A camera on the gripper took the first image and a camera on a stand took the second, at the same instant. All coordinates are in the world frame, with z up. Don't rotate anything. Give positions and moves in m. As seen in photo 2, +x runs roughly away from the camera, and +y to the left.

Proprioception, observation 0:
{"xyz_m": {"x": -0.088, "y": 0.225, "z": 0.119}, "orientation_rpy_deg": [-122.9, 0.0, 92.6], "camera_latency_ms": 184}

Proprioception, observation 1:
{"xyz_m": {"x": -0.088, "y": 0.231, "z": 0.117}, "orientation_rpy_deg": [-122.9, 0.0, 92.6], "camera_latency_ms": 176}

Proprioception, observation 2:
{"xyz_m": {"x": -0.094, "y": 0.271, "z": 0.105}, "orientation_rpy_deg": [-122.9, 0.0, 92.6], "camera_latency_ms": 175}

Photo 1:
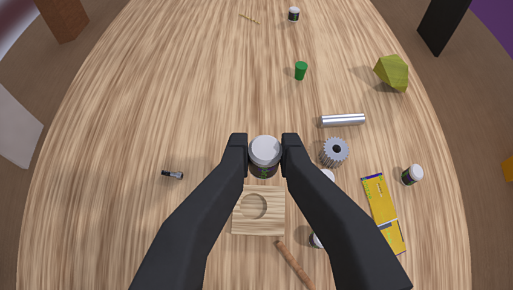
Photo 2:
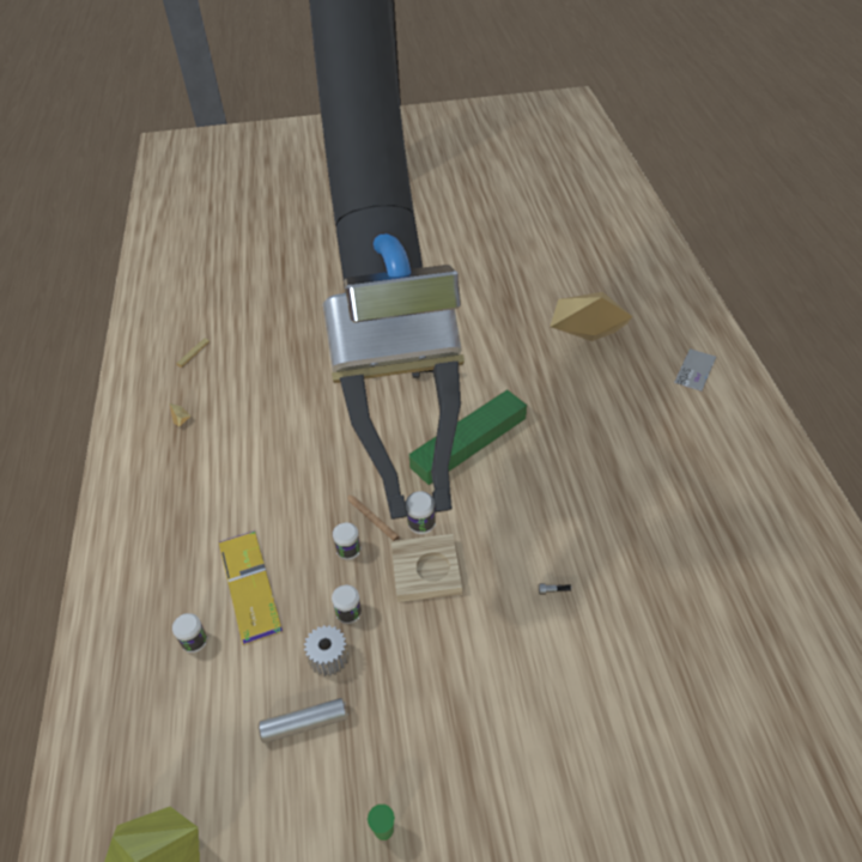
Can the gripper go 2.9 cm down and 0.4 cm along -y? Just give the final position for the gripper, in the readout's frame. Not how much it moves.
{"x": -0.094, "y": 0.267, "z": 0.076}
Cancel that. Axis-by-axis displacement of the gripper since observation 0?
{"x": -0.006, "y": 0.046, "z": -0.014}
